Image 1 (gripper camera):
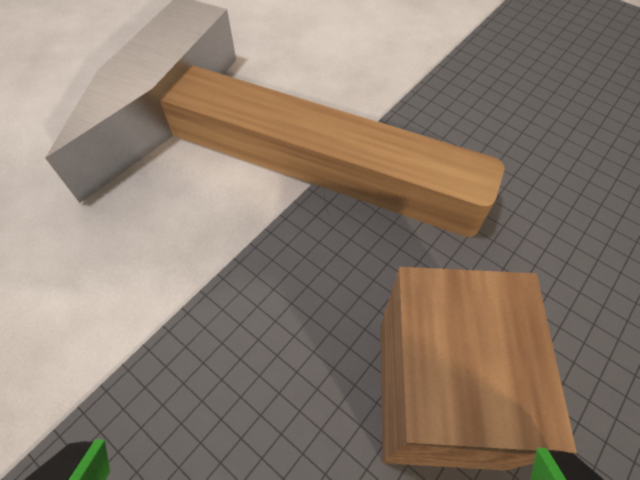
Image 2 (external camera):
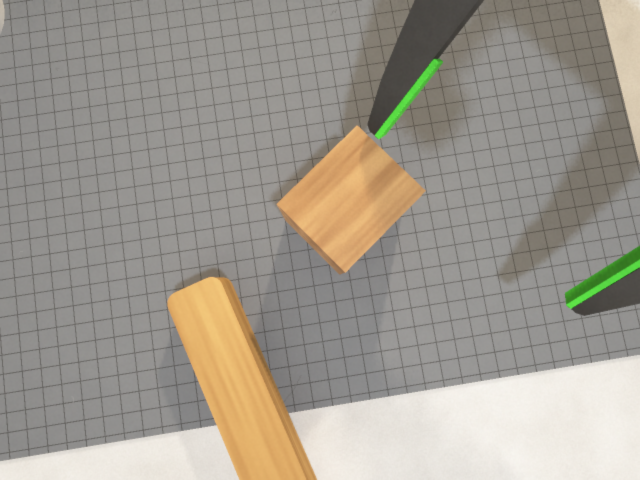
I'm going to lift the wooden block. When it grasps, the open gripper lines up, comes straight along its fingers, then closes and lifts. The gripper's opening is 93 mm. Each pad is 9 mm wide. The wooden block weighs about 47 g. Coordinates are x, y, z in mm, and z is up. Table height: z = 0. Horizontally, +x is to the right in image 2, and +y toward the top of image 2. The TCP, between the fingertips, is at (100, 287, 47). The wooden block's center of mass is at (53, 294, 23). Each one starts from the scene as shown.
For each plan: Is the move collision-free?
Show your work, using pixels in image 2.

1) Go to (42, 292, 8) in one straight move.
Path of the gripper's tip: (471, 216) to (322, 217)
Height above the table: 47 mm to 8 mm
After 4 mm, a finger hits the wooden block at (362, 130).
Answer: No.

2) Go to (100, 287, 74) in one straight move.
Path of the gripper's tip: (471, 216) to (503, 203)
Height above the table: 47 mm to 74 mm
Nothing is in the way.
Answer: Yes.

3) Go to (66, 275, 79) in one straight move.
Path of the gripper's tip: (471, 216) to (401, 237)
Height above the table: 47 mm to 79 mm
Nothing is in the way.
Answer: Yes.

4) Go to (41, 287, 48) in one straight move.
Path of the gripper's tip: (471, 216) to (320, 214)
Height above the table: 47 mm to 48 mm
After 6 mm, a finger hits the wooden block at (359, 128).
Answer: No.
